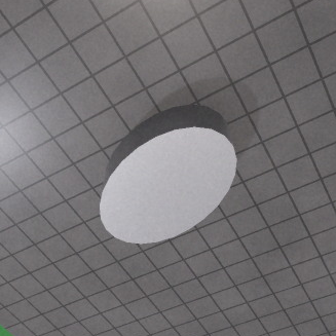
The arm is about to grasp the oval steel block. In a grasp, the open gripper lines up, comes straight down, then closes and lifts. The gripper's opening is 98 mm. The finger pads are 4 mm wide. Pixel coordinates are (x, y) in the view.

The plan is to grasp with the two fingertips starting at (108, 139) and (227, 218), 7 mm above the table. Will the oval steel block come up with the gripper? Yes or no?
Yes
